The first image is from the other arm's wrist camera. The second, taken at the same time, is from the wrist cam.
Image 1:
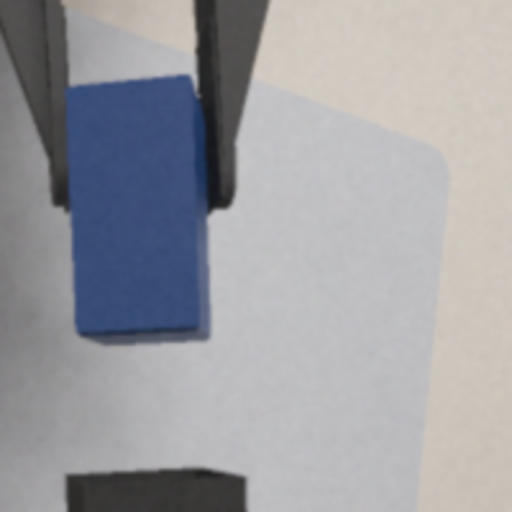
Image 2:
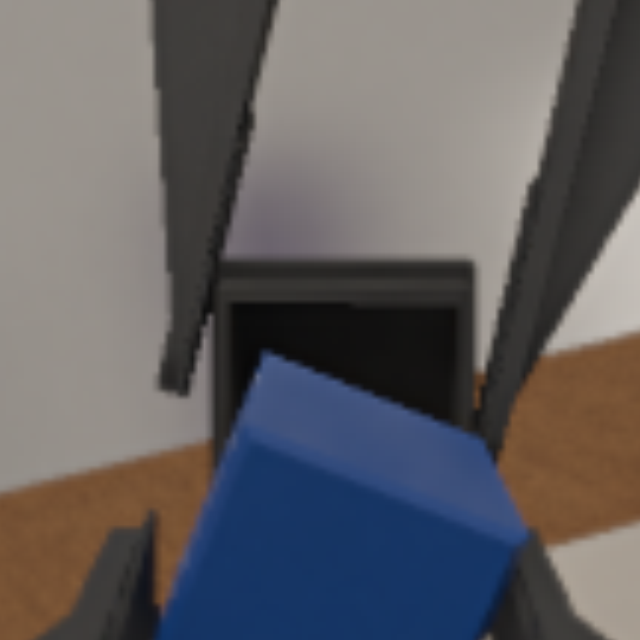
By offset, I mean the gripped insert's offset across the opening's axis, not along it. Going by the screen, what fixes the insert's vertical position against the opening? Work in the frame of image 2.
Bring it higher
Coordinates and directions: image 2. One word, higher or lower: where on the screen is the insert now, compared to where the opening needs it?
lower
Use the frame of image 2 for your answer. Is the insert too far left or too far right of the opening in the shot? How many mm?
Left, 1 mm
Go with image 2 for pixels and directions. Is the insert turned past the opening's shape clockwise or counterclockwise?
clockwise
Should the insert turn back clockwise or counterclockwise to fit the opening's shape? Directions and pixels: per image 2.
counterclockwise
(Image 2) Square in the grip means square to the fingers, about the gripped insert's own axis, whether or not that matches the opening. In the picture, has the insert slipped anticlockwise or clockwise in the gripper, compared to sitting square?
clockwise
